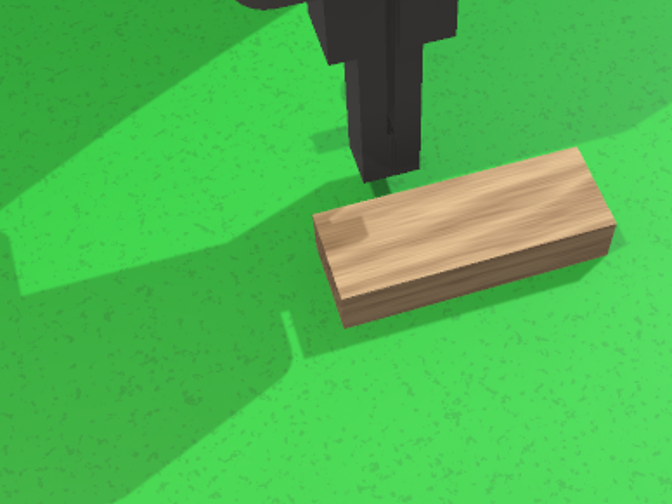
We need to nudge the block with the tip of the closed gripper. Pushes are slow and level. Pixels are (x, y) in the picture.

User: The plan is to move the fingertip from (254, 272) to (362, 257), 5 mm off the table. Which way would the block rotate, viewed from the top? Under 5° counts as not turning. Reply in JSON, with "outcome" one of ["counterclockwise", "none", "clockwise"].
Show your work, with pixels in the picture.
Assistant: In the picture, it goes mostly right.
The center of mass is at (463, 235). Projected to the push's height, it's at (462, 243).
The push's line passes through the center of mass.
Pushing right, through the center of mass, slides it with almost no turn.
Answer: {"outcome": "none"}
